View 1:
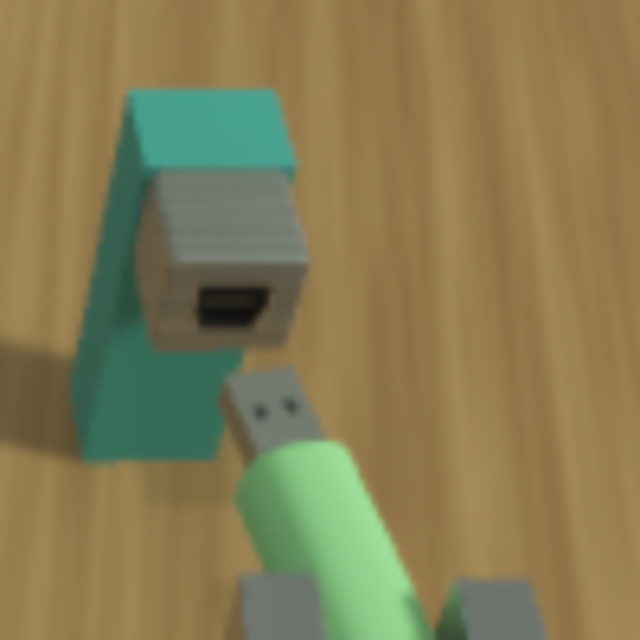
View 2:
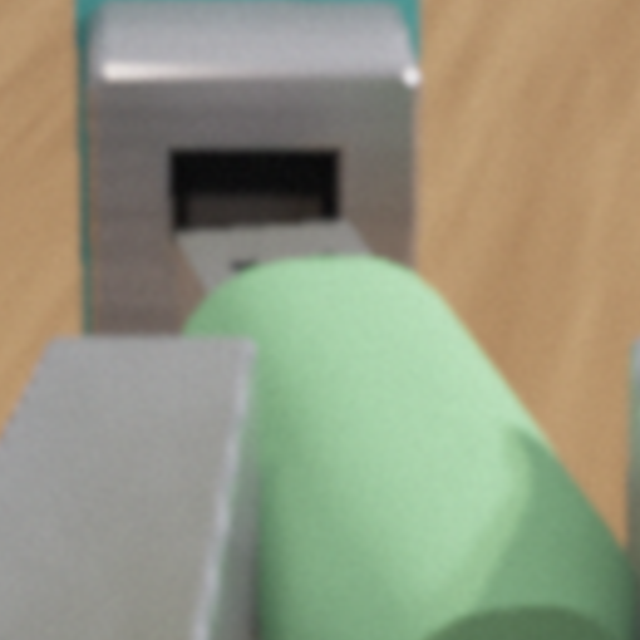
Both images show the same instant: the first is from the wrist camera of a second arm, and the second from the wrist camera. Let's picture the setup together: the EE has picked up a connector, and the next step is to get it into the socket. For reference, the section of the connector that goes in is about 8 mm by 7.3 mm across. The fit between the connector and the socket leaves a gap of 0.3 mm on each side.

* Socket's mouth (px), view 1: [230, 307]
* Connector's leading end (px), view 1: [252, 391]
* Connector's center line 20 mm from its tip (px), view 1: [316, 534]
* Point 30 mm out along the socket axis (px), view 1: [282, 515]
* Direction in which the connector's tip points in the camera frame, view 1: [-0.26, -0.72, 0.64]
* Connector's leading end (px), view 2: [262, 303]
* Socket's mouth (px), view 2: [255, 224]
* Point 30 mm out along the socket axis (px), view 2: [274, 433]
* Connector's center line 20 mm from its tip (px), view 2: [353, 455]
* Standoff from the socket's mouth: 12.8 mm
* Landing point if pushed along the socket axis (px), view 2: [255, 222]
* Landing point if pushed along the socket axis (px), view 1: [230, 306]
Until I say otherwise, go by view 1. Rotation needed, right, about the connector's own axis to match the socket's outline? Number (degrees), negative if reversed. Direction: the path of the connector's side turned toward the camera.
1.2
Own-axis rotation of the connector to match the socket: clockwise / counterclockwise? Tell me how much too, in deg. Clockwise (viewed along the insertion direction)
1.2° clockwise
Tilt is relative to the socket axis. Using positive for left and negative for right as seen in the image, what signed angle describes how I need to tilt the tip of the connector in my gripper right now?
-8.4°
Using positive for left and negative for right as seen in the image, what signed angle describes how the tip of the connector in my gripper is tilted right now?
8.4°
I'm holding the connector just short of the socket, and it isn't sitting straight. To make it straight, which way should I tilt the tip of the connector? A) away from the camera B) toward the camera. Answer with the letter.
A
